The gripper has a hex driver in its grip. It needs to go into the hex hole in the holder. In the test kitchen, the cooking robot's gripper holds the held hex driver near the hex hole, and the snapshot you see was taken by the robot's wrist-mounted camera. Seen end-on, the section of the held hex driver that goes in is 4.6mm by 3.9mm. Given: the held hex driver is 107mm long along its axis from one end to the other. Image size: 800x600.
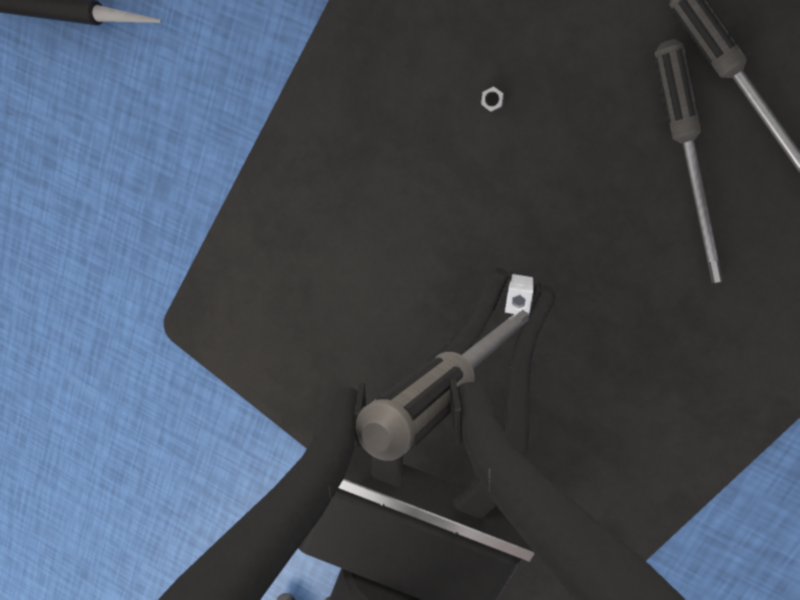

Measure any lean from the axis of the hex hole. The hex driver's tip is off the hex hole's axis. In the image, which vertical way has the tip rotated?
Down

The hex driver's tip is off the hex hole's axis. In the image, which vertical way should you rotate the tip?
Up

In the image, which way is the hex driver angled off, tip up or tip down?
Tip down

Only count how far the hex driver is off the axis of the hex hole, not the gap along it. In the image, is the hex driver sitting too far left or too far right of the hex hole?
Right

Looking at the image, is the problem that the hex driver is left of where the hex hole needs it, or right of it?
It's right of it.

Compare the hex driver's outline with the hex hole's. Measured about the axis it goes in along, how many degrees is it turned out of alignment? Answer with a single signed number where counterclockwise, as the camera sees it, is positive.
+10 degrees

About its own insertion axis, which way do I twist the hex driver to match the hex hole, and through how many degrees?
Clockwise, through 10 degrees.

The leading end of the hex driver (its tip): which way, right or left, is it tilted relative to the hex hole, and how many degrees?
Right, 14°

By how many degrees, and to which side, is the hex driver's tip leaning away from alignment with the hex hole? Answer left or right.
14 degrees, right

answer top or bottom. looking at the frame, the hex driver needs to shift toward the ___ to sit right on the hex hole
top
